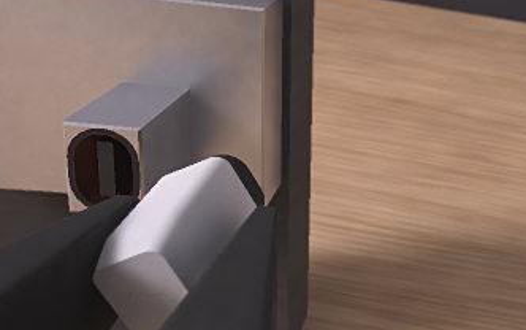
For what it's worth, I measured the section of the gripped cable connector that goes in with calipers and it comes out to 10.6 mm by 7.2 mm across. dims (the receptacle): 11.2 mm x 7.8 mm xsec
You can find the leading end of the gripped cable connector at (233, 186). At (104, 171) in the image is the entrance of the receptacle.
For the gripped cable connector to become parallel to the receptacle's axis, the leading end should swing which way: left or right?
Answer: left

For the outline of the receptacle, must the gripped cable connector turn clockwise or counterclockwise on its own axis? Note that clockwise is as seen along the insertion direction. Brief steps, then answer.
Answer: Across its leading end, its midline runs from (213, 156) to (252, 216)
Matched to the receptacle, that would run from (232, 153) to (234, 219)
So it's rolled about 29° counterclockwise
=> clockwise

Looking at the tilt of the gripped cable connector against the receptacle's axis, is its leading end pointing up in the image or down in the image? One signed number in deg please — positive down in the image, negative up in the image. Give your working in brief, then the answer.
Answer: Leading end at (233, 186)
20 mm back along its center line: (181, 259)
If it were straight, that would be at (184, 250)
The difference has a component of 9.4 px down in the image
At about 7.53 px/mm, that's 9.4 / 7.53 = 1.2 mm
Its back end leans asin(1.2 / 20) = 3° that way, so its leading end points up in the image
=> -3

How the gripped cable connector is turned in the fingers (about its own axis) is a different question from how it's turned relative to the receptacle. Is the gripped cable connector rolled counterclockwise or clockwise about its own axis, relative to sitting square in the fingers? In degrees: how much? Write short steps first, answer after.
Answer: Across its leading end, its midline runs from (213, 156) to (252, 216)
Square in the fingers, that would run from (232, 153) to (234, 219)
So it's rolled about 29° counterclockwise
=> 29° counterclockwise

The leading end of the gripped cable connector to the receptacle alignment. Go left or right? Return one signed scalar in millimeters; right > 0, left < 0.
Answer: -18.6

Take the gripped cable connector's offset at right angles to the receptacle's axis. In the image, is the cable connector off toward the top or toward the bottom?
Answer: Bottom

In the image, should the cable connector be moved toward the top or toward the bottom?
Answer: Top

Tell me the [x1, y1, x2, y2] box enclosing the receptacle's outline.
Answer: [74, 134, 133, 207]

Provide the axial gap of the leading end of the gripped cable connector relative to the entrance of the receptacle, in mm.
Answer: 3.3

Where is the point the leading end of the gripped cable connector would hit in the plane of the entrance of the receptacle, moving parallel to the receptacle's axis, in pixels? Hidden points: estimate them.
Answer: (239, 178)

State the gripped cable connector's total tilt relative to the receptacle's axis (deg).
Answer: 4
